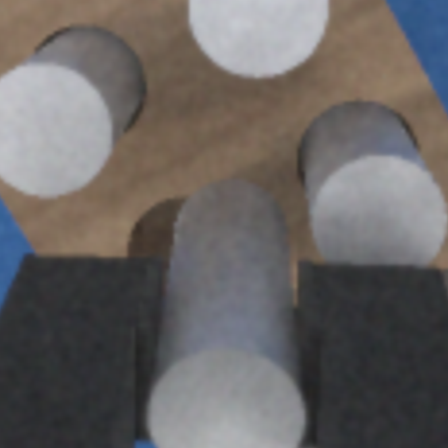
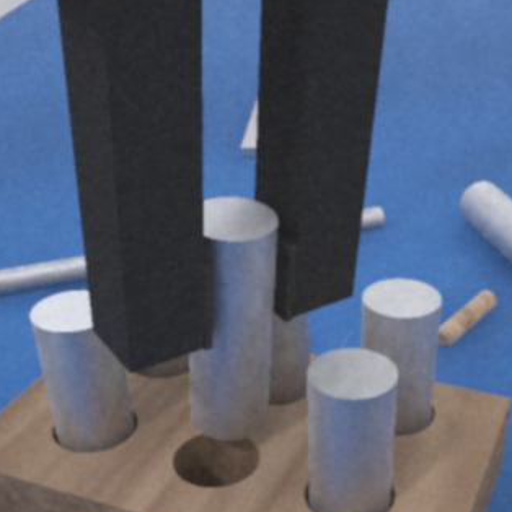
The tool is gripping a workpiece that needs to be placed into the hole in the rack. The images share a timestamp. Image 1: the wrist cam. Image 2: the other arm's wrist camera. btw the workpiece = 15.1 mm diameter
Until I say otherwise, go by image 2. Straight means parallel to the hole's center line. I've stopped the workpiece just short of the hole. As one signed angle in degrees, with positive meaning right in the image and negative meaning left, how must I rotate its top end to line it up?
-3.9°

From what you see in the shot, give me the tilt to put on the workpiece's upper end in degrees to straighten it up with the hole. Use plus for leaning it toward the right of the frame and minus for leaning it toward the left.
-3.9°

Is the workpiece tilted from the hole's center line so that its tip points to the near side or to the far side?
Far side

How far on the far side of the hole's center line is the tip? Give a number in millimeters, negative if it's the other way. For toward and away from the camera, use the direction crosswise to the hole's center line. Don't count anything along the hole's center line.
8

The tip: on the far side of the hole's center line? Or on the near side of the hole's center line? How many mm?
Far side, 8 mm

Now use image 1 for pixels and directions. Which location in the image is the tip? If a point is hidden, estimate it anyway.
(231,231)

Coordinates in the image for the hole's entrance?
(186,254)

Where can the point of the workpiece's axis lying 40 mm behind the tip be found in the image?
(226,397)

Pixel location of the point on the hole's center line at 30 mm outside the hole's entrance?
(167,343)

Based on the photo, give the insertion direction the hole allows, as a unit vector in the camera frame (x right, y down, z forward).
[0.05, -0.22, 0.98]

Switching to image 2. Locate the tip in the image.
(229,414)

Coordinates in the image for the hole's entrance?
(216,458)

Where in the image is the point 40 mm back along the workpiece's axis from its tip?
(232,237)

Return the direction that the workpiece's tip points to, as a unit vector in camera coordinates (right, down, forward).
[-0.10, 0.78, 0.62]

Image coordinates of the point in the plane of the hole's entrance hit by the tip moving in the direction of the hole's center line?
(230,433)

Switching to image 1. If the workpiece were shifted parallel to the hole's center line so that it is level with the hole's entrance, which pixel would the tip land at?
(232,221)
